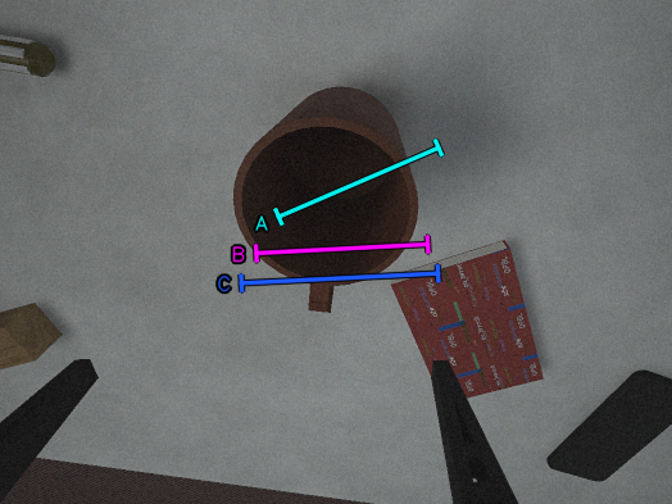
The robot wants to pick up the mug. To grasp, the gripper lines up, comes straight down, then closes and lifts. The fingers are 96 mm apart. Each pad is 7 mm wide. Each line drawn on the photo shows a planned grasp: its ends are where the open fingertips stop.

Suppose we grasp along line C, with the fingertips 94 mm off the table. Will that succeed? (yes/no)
no
